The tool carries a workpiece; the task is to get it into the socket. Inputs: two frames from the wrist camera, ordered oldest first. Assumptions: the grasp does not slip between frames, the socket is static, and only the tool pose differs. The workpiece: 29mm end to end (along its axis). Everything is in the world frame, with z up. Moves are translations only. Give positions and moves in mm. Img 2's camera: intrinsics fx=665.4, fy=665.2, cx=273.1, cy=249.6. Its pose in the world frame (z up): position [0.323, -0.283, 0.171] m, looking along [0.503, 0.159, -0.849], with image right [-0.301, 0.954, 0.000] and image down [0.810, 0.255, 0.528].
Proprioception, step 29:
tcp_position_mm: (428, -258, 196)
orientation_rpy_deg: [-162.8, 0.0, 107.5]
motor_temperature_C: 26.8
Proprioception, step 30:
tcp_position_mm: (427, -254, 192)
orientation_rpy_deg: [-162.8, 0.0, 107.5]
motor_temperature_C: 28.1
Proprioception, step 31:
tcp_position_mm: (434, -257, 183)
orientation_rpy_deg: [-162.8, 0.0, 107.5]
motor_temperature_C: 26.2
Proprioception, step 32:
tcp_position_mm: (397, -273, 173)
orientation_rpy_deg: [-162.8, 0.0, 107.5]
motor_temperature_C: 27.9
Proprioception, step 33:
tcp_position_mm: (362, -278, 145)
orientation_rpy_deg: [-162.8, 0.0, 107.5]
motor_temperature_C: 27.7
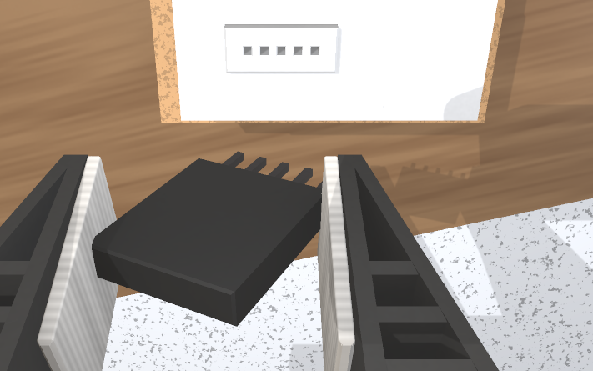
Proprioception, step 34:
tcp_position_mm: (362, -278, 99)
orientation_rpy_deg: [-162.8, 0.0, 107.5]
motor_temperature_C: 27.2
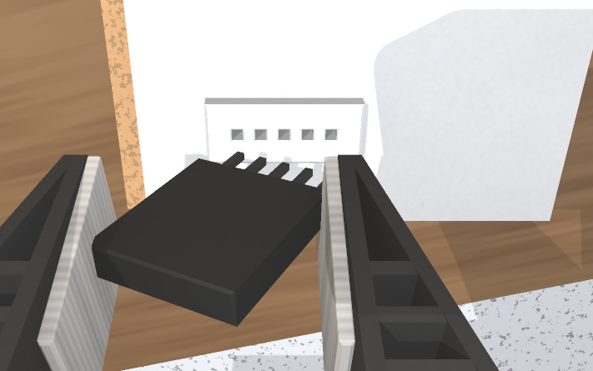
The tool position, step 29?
(428, -258, 196)

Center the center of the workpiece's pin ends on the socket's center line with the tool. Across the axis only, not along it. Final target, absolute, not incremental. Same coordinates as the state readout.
(362, -278, 99)

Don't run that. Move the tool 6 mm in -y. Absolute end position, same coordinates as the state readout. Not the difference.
(362, -284, 99)
